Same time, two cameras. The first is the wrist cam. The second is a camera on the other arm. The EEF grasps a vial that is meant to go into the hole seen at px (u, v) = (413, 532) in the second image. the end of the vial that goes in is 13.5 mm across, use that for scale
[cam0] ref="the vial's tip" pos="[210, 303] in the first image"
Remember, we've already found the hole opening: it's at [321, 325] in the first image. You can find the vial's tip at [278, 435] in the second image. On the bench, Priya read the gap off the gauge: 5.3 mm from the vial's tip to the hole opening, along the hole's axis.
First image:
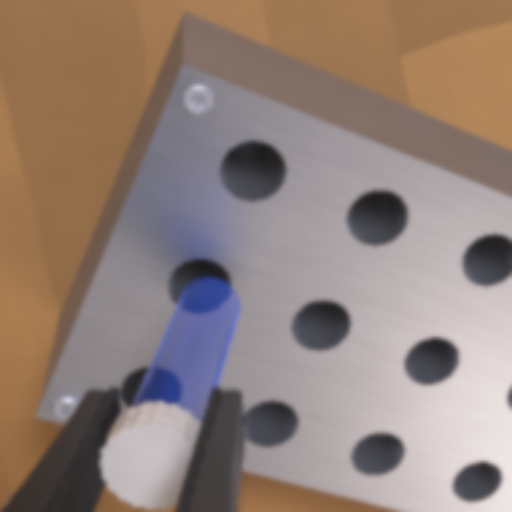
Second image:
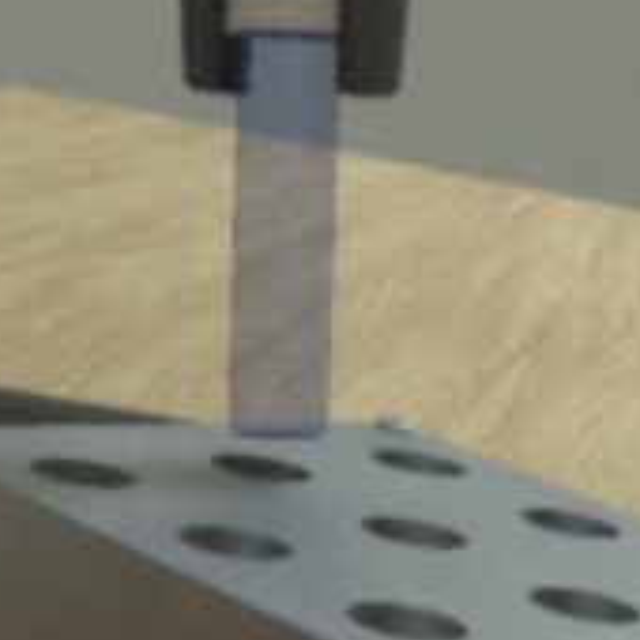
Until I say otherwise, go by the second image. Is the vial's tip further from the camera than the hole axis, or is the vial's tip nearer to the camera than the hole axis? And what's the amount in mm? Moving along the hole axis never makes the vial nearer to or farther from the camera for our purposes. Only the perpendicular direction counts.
further, 19.6 mm
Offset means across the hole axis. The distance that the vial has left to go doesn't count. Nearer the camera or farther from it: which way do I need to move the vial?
Nearer the camera.
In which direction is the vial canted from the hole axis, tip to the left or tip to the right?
right
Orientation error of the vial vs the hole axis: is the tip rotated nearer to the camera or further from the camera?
nearer
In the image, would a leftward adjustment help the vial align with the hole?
No
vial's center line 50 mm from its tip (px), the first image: [163, 433]
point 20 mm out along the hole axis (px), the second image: [441, 381]
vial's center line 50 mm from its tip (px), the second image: [289, 58]
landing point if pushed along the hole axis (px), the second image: [271, 473]
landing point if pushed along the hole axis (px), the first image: [210, 291]
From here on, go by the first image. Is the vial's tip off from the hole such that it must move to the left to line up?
no
